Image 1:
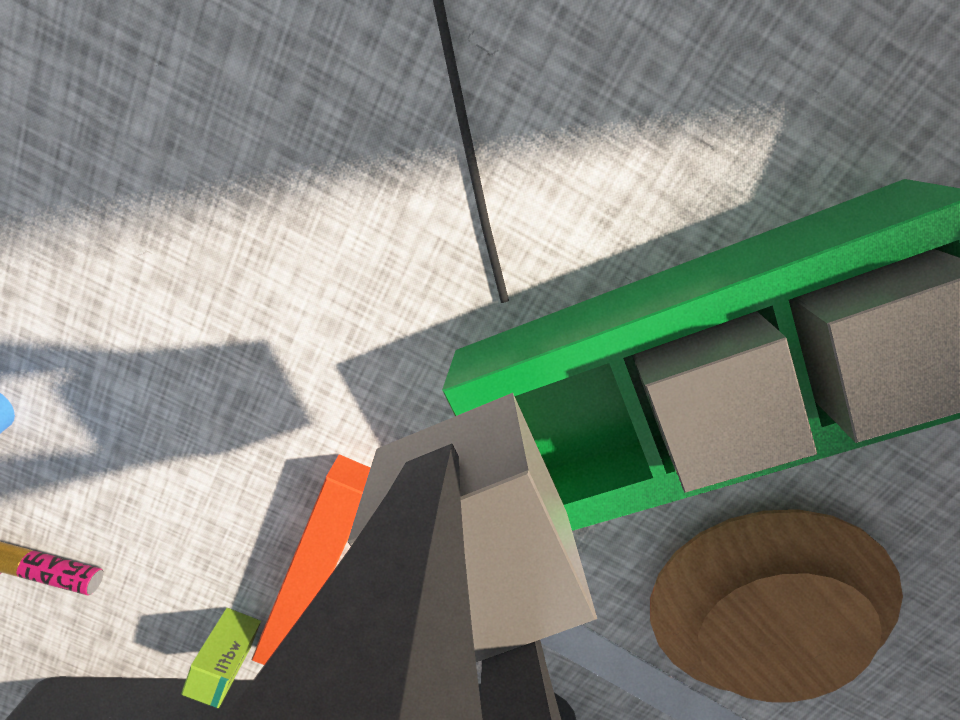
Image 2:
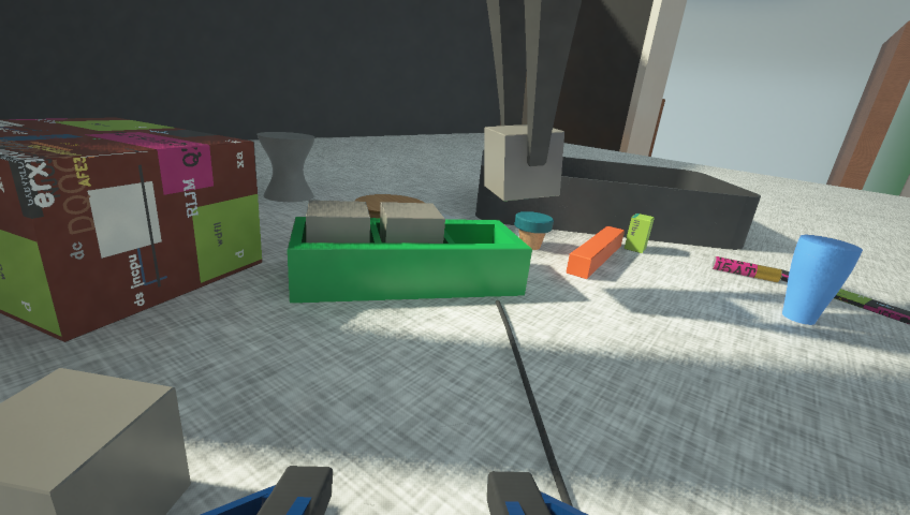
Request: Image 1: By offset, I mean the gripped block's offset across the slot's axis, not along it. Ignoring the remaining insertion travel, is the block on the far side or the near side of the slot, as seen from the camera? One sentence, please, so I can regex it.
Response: It is on the near side.

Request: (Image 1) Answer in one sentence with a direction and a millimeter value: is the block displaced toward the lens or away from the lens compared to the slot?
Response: It is displaced 8 mm toward the lens.

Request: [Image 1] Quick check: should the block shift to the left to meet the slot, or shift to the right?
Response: It should shift to the right.

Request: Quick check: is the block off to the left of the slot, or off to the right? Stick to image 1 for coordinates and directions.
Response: It's off to the left.

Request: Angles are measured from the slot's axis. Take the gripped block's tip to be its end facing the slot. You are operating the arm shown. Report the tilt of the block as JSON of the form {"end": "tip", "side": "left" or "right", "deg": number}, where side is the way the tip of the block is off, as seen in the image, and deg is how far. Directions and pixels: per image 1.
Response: {"end": "tip", "side": "left", "deg": 6}

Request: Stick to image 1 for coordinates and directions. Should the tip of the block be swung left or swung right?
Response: It should be swung right.

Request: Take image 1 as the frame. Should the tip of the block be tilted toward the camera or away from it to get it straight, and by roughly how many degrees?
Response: Toward the camera, 4°
